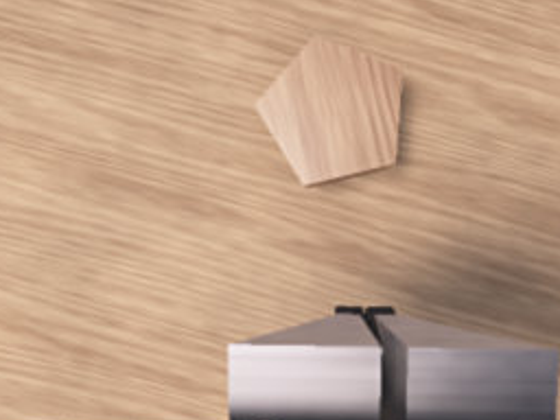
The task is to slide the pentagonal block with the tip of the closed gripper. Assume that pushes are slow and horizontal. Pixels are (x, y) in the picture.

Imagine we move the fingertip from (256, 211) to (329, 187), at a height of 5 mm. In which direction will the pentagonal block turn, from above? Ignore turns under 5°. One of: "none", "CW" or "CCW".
CCW

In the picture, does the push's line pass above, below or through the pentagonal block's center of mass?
Below it

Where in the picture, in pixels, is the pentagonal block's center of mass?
(334, 117)

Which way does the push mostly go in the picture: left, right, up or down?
right
